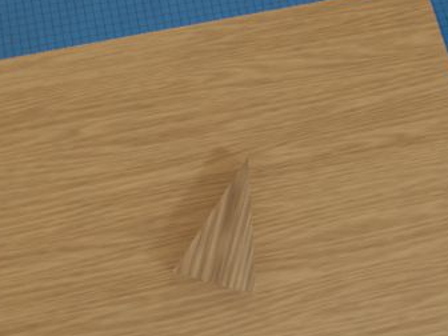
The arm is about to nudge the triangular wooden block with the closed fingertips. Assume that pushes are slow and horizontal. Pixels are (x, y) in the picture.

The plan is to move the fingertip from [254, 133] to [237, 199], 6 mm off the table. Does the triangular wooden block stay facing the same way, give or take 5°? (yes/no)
yes
